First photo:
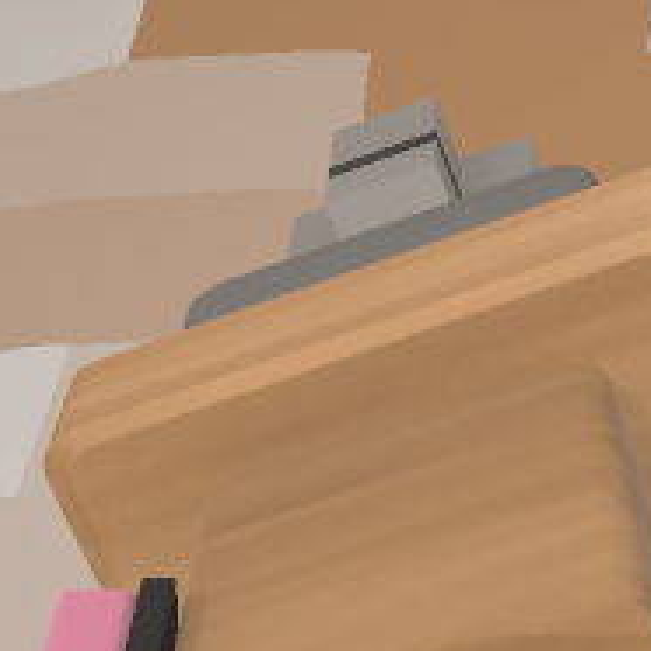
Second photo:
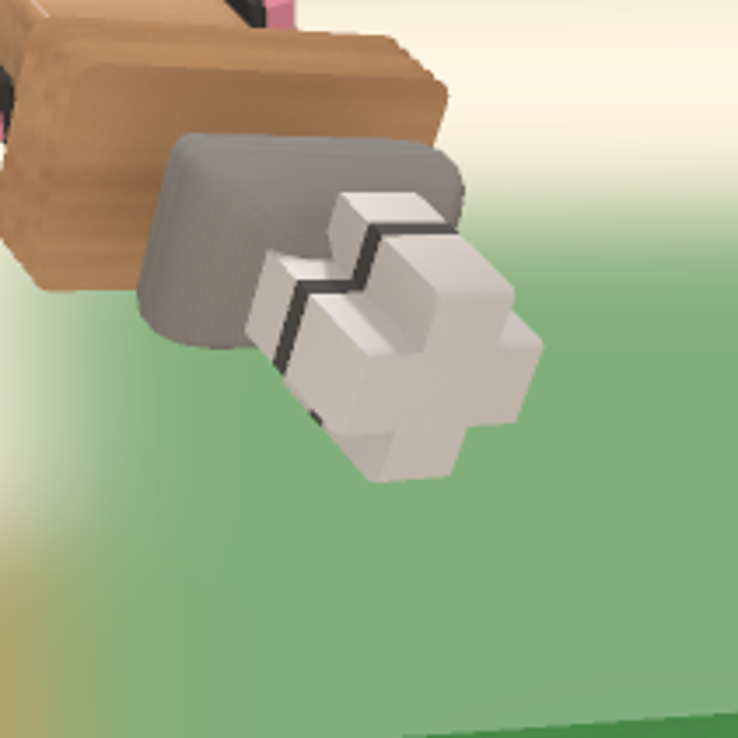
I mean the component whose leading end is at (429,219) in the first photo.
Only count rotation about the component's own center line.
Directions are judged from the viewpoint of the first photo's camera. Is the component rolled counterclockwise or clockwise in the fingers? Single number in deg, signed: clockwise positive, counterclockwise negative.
-21
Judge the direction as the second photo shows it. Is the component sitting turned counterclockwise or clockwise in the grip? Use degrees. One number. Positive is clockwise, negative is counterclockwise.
+21
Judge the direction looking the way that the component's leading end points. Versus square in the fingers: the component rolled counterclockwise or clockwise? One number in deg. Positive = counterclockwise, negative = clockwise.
+21
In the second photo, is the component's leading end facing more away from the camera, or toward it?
toward
